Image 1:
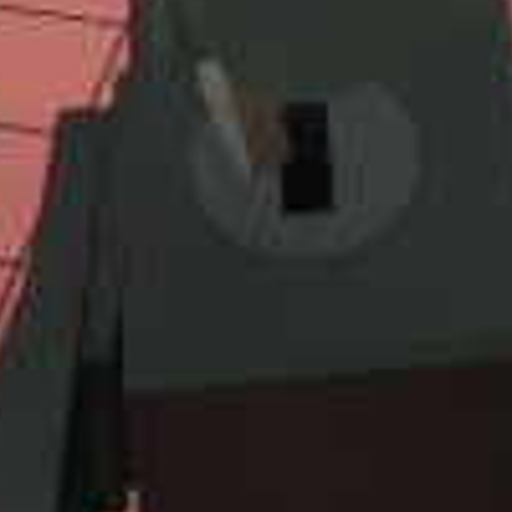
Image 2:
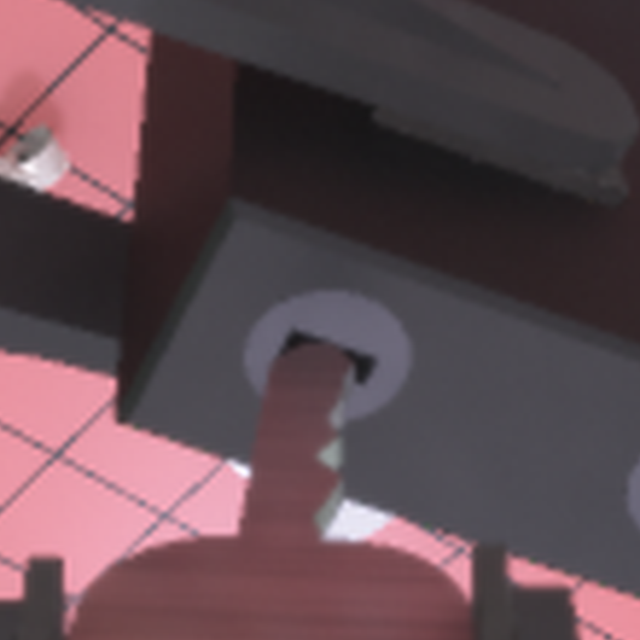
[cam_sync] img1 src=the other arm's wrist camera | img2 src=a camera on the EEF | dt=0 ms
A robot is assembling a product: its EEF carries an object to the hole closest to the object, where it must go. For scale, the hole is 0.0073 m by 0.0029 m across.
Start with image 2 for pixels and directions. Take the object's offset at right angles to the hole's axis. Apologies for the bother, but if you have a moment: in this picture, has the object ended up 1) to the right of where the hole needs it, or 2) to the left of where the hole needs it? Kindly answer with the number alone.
2
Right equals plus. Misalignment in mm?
-0.6 mm
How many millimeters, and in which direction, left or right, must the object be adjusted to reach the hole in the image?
0.6 mm, right
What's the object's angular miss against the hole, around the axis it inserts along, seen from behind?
25 degrees counterclockwise
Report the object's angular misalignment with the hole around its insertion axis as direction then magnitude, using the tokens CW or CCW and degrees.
CCW 25
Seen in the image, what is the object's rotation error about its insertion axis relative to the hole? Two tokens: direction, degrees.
anticlockwise 25
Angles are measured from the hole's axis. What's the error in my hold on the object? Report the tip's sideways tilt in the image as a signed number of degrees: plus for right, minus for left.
5°
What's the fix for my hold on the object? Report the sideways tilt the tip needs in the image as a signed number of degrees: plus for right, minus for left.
-5°
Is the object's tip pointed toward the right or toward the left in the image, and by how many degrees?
Toward the right, 5°
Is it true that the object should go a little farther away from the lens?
Yes
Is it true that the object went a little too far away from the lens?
No
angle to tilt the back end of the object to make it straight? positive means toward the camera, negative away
-10°
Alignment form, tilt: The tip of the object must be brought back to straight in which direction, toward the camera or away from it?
The tip must be brought back 10° toward the camera.
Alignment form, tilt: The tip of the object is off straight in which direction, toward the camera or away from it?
The tip is off straight by 10° away from the camera.
